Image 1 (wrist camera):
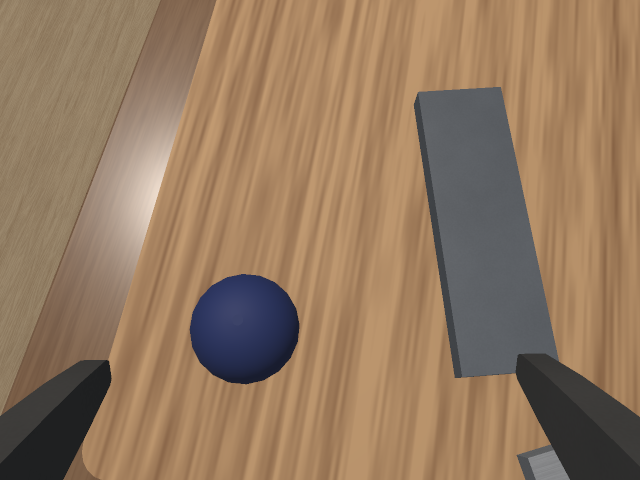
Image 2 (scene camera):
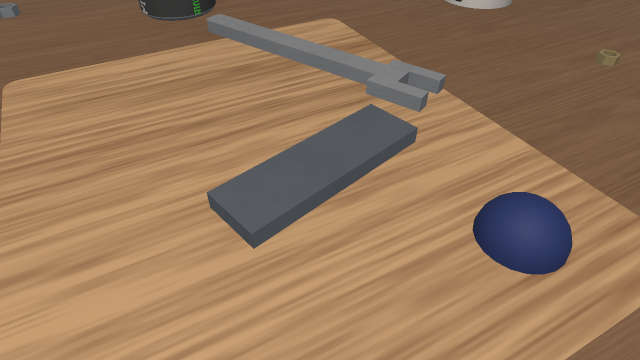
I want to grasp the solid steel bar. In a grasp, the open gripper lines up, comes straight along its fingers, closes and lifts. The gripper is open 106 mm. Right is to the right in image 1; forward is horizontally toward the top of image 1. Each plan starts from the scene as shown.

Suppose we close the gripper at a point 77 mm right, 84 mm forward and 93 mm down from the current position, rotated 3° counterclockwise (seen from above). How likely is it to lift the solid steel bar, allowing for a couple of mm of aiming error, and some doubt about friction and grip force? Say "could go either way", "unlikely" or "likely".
likely

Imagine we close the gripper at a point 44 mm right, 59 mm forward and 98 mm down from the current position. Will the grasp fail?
Yes.

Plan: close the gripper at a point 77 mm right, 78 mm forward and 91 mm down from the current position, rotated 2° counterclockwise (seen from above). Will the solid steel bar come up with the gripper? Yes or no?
Yes

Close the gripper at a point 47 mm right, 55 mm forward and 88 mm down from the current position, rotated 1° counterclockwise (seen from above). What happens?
A finger hits the solid steel bar on the way in.

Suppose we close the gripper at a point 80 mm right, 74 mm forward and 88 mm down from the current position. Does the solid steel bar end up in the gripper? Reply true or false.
true

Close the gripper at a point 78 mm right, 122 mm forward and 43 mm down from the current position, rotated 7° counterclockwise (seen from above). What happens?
The fingers miss it, and close on air.

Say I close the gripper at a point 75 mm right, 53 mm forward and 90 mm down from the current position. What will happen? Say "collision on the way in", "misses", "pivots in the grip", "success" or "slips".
success

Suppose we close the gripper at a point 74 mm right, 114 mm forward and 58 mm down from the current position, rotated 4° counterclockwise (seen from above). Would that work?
No

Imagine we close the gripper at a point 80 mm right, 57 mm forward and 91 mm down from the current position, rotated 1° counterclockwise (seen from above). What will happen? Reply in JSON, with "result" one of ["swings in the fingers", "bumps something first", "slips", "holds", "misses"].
{"result": "holds"}

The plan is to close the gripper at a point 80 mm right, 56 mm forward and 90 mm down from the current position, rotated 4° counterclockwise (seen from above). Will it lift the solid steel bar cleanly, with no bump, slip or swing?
Yes.
